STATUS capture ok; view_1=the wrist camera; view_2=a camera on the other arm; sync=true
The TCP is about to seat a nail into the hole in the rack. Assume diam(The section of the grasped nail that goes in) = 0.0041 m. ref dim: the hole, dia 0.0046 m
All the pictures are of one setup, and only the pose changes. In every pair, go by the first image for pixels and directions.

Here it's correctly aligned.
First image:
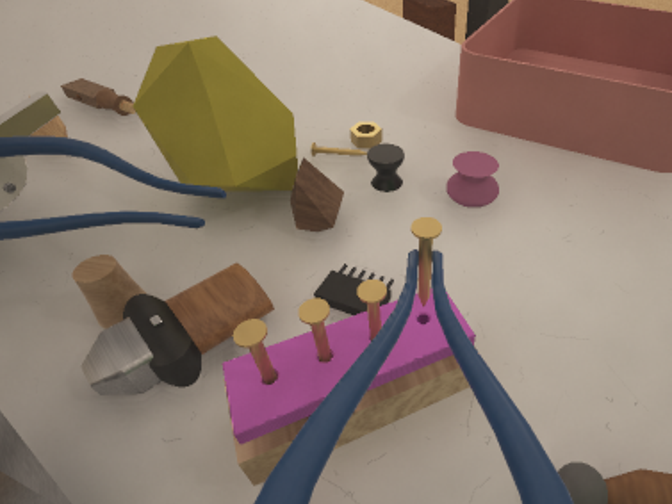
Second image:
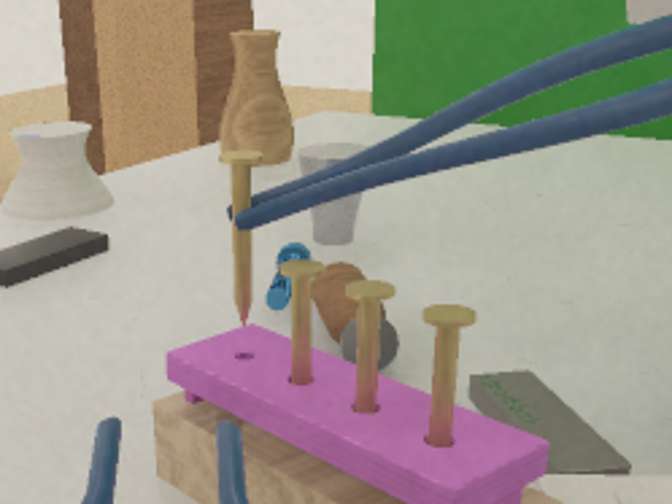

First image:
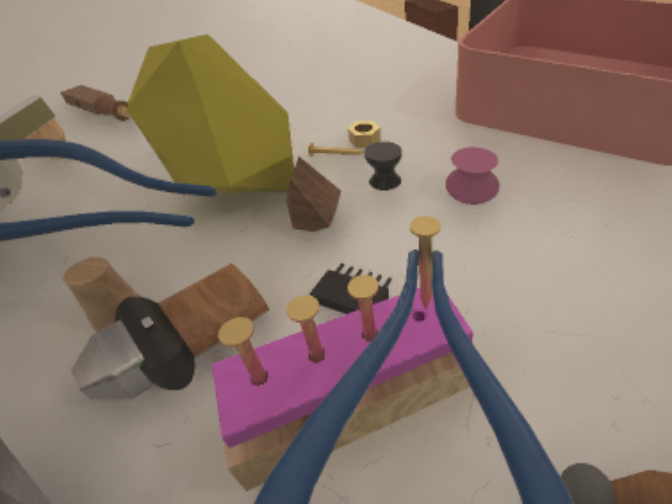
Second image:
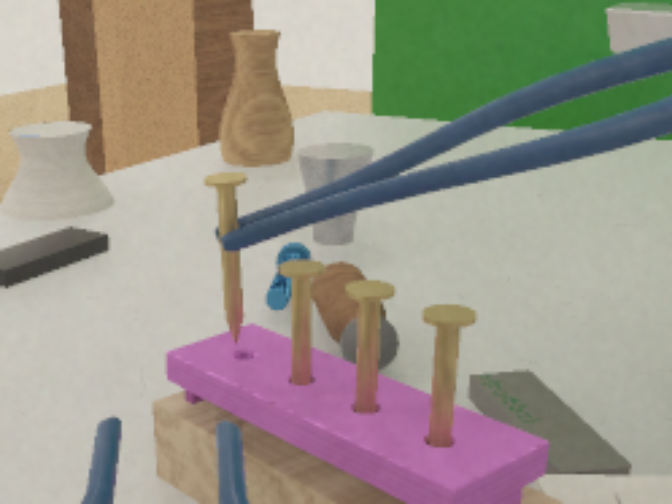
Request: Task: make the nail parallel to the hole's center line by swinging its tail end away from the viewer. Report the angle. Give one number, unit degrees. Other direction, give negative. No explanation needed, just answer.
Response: -2

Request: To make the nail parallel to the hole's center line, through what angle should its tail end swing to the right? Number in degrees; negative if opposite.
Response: 0
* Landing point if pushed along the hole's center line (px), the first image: (425, 312)
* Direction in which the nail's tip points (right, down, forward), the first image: [0.00, 0.76, 0.65]

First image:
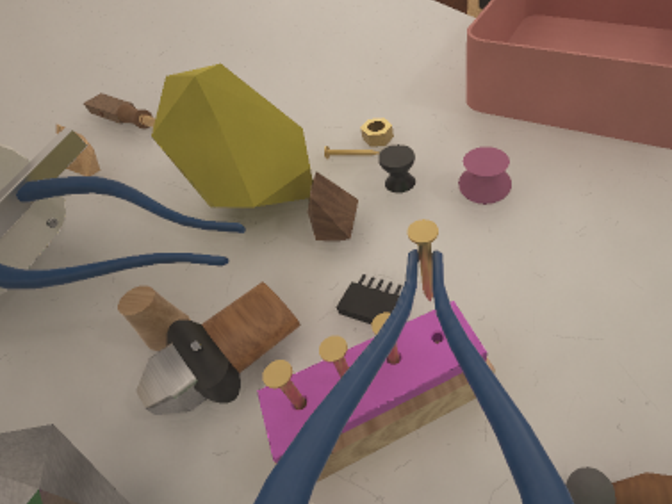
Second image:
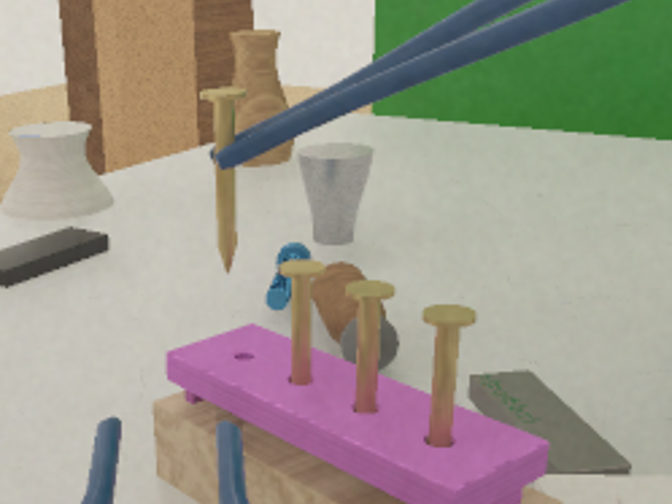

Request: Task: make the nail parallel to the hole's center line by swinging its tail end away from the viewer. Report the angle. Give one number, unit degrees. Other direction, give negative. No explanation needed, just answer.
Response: 0

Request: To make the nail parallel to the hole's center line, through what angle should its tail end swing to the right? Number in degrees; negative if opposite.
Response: 0
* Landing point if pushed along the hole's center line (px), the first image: (432, 328)
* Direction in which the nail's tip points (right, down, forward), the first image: [0.06, 0.65, 0.76]

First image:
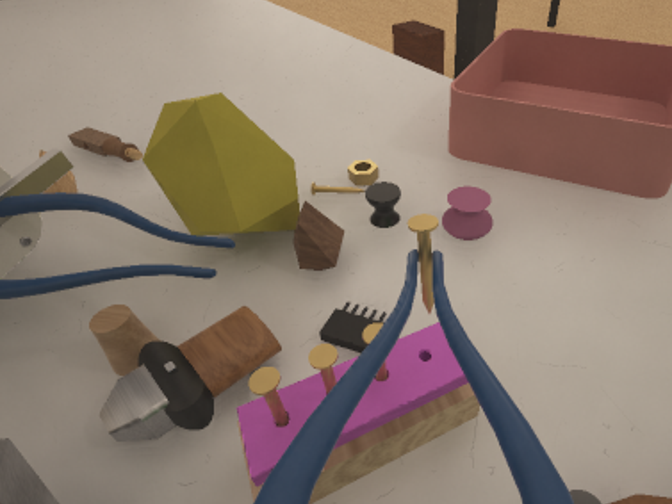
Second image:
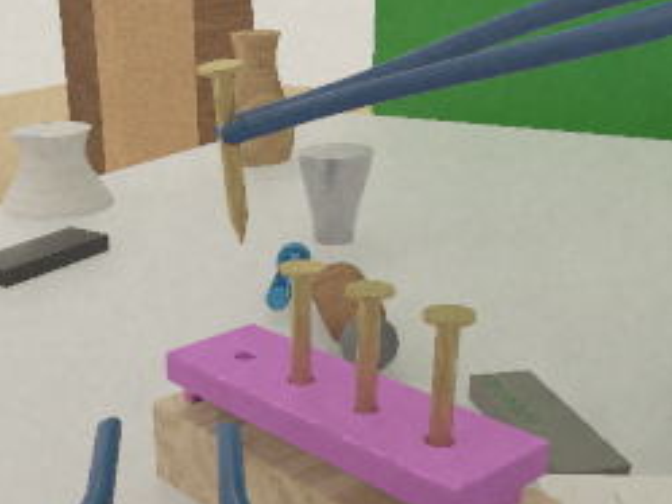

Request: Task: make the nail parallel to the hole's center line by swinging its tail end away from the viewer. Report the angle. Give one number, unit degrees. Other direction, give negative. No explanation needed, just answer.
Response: -6

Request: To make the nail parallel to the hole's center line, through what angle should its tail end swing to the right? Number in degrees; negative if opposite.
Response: 3
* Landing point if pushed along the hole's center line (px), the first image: (429, 355)
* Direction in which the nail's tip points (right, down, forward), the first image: [0.06, 0.82, 0.57]

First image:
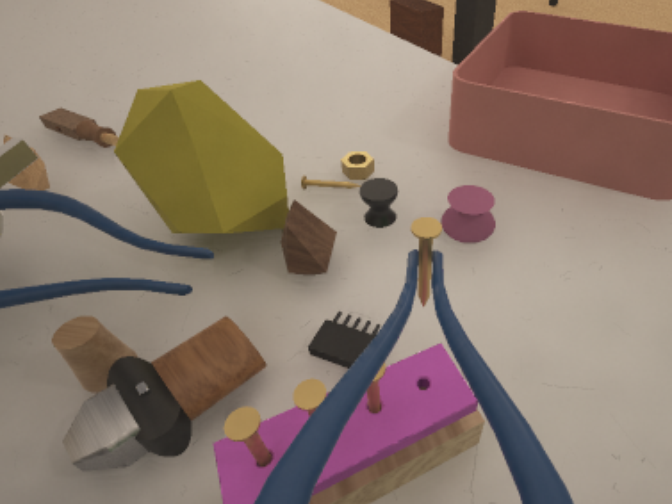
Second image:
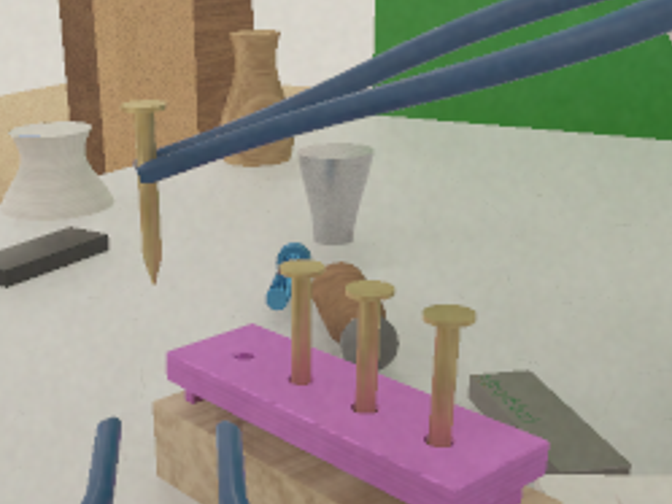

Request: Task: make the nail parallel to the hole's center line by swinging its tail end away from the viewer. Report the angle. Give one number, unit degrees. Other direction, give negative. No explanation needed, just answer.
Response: 0

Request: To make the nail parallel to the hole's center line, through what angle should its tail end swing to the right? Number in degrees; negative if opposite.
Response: 0
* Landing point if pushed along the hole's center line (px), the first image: (422, 336)
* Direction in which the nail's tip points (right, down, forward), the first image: [-0.03, 0.72, 0.69]
